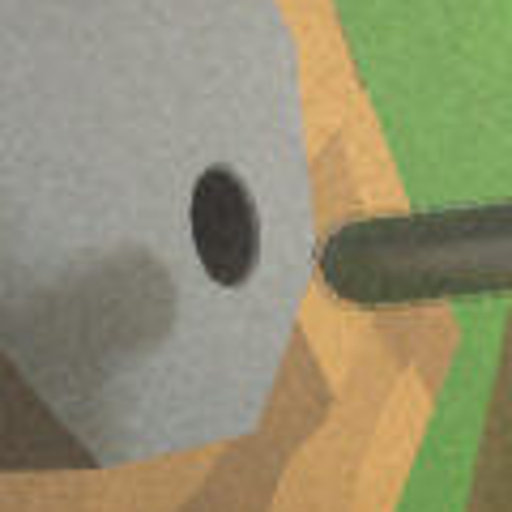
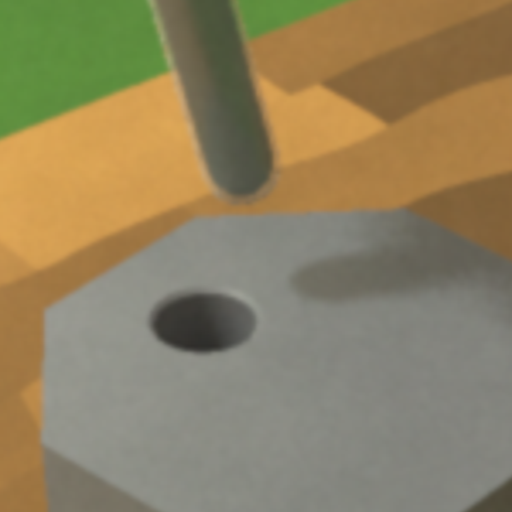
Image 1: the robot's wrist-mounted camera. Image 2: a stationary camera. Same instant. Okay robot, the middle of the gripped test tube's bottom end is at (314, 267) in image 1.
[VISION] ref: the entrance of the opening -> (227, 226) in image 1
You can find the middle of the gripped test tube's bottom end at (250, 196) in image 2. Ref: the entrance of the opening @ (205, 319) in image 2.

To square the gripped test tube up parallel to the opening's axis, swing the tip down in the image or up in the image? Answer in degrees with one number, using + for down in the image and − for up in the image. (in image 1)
2

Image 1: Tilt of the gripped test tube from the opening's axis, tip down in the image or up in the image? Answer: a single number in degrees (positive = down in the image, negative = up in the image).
-2

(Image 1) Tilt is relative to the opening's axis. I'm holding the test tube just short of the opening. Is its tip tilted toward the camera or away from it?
Toward the camera.

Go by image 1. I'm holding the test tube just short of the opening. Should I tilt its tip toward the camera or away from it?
Away from the camera.

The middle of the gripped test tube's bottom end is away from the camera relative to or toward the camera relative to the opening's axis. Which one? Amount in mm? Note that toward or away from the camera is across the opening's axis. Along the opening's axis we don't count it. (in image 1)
toward, 5.8 mm
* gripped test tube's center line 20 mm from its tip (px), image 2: (203, 35)
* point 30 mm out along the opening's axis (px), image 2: (192, 77)
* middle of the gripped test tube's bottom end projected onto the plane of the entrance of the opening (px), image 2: (254, 288)
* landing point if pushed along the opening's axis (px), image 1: (201, 282)

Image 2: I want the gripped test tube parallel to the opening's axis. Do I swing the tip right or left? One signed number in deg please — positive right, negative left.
-12
